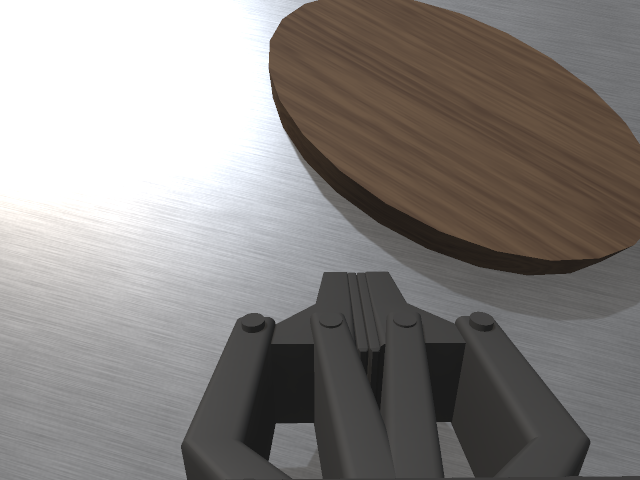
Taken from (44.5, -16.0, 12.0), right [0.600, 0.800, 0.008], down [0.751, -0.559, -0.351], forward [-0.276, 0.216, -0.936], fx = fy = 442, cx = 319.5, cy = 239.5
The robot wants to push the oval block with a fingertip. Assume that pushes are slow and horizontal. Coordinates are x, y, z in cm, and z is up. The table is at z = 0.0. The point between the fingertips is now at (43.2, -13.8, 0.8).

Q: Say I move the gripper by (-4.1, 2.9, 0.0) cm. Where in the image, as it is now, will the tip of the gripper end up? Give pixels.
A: (345, 138)

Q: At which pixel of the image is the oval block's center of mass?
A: (444, 125)

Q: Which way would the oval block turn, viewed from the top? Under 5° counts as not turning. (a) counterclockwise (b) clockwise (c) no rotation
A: b
